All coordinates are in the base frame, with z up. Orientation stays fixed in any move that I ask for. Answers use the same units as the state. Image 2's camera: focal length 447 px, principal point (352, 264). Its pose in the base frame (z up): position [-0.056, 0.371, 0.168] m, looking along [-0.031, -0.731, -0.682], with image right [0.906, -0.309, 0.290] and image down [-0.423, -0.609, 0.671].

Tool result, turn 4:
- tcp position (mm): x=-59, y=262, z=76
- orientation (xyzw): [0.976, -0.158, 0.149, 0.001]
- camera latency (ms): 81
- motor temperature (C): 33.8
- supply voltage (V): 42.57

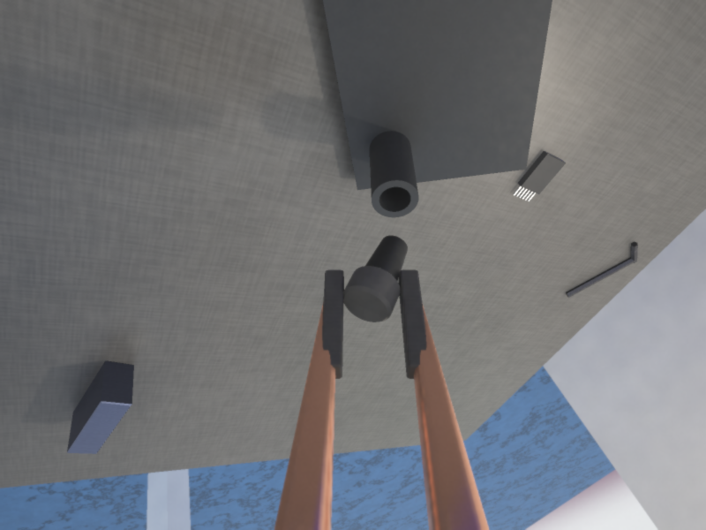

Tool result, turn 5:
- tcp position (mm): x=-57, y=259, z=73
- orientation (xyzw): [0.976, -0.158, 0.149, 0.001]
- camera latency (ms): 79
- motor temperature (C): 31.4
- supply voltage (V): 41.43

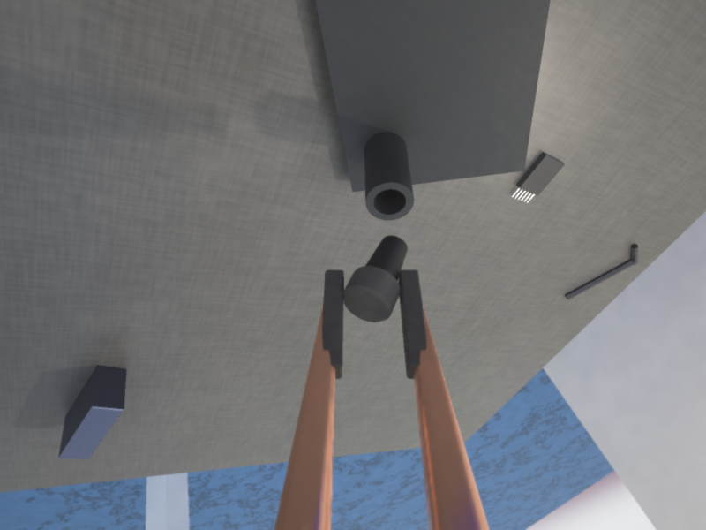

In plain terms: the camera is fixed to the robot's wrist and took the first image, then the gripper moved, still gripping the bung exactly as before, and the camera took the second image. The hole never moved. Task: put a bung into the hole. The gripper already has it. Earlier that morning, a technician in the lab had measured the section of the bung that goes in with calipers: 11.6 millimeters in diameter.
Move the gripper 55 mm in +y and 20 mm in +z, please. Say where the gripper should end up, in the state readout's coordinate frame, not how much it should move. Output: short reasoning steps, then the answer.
Now at x=-57, y=259, z=73
Move by x=0, y=55, z=20
x: -57 + 0 = -57
y: 259 + 55 = 314
z: 73 + 20 = 93
So: x=-57, y=314, z=93
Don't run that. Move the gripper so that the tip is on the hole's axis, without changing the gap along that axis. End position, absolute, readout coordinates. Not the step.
x=-56, y=264, z=73
